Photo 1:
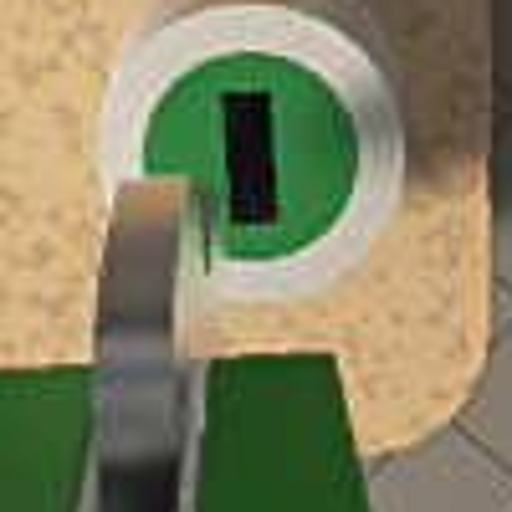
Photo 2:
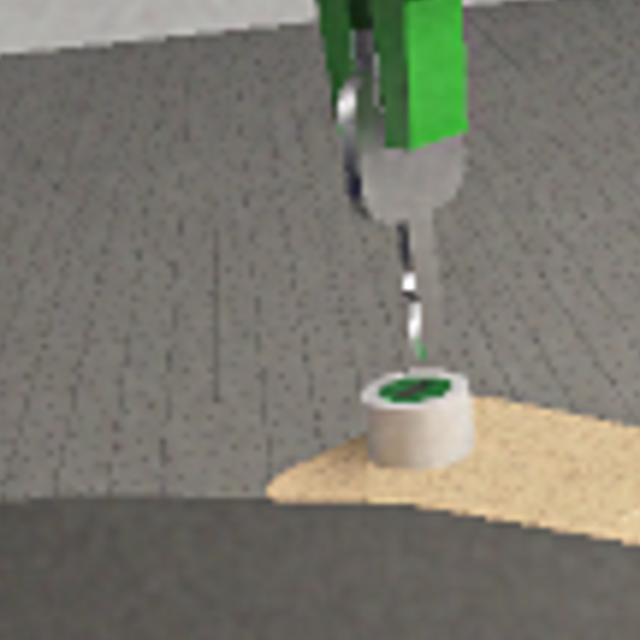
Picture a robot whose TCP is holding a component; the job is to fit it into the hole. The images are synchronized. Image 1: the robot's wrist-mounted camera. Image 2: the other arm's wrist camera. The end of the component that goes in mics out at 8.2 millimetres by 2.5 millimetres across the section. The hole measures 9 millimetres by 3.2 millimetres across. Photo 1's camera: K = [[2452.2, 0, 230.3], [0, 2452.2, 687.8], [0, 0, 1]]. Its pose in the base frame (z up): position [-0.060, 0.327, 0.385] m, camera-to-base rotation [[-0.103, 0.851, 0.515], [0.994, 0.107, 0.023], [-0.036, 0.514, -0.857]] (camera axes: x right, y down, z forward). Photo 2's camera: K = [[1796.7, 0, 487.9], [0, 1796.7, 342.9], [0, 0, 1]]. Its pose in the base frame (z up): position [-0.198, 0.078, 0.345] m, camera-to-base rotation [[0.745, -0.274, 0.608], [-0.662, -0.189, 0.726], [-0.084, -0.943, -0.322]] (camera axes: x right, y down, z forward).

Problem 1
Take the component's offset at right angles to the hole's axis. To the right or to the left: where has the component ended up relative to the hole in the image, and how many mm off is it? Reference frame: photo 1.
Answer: To the left, 3 mm
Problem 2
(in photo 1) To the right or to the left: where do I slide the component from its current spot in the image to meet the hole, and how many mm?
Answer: To the right, 3 mm
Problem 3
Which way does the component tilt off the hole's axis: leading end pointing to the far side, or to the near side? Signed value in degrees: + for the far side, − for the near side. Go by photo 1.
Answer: 0.2
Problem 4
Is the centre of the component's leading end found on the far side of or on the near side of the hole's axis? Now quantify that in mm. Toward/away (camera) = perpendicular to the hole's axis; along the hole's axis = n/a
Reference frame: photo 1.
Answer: far side, 2 mm
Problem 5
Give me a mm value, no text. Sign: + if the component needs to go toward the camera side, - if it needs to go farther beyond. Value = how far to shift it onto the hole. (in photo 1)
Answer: 2
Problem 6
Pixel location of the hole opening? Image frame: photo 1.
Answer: (250, 158)
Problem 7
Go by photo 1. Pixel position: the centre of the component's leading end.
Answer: (200, 211)
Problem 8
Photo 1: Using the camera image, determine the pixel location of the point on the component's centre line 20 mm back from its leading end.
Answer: (187, 334)
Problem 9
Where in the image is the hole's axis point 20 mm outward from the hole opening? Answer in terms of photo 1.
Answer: (240, 271)
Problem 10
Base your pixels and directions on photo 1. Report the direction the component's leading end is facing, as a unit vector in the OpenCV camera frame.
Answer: [0.03, -0.51, 0.86]
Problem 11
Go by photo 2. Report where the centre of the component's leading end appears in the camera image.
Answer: (427, 356)
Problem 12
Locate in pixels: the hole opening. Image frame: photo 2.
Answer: (415, 389)
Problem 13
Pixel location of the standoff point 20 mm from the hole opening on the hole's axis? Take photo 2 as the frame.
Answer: (404, 286)
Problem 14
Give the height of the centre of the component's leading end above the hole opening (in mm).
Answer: 6 mm
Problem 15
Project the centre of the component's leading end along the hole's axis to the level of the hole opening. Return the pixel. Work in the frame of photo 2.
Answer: (431, 389)
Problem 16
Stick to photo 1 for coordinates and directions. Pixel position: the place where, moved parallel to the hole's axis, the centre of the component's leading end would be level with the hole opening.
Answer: (205, 177)
